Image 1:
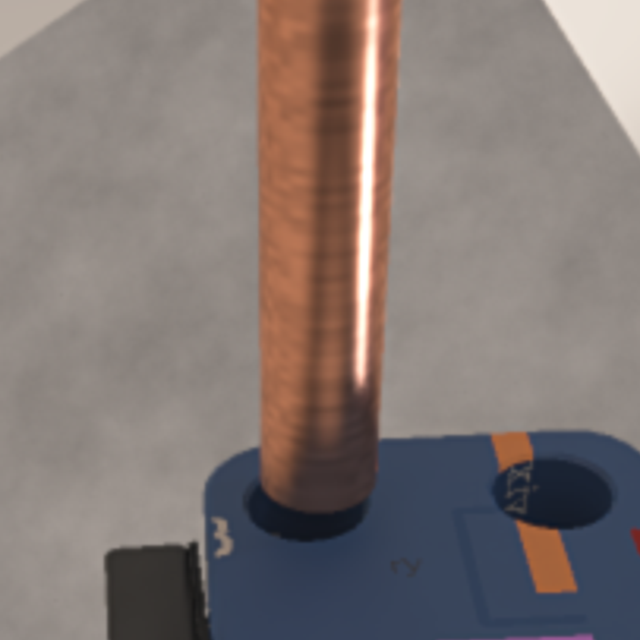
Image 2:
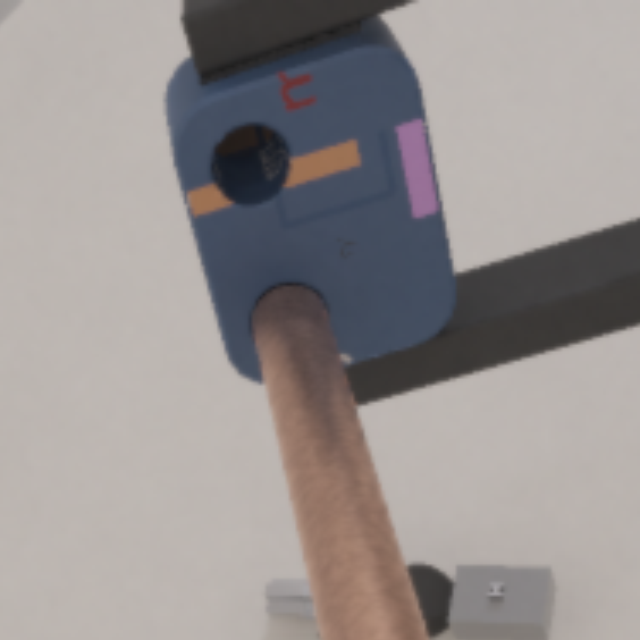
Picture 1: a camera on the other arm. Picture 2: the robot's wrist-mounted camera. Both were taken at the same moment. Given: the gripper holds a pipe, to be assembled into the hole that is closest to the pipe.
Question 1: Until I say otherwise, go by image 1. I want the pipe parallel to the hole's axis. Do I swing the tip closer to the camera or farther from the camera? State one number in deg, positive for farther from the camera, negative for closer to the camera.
0
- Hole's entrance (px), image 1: [306, 501]
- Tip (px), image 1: [318, 476]
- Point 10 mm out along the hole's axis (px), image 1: [307, 418]
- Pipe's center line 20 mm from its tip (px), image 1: [322, 297]
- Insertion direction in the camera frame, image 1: [0.06, 0.73, 0.68]
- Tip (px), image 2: [289, 321]
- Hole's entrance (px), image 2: [289, 321]
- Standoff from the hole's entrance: 2.9 mm
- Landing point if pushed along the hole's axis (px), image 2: [287, 314]
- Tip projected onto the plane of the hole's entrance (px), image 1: [317, 500]
